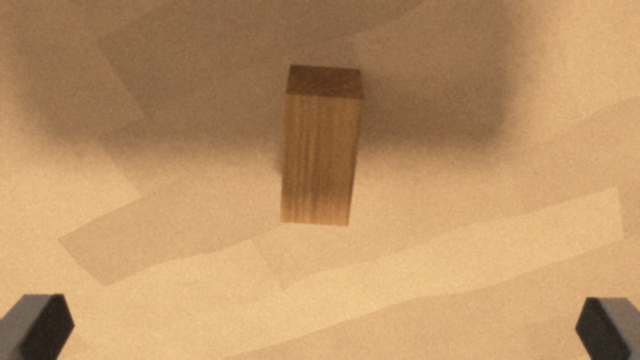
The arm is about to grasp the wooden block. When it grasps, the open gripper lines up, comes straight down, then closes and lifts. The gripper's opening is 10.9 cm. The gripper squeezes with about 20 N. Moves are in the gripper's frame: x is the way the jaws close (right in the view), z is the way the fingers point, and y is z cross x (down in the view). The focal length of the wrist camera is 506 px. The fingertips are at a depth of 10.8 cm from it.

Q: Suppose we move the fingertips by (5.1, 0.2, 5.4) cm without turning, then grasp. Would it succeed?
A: No.

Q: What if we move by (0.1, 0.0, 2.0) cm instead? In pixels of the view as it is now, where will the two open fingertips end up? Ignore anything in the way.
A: (111, 249) and (550, 251)
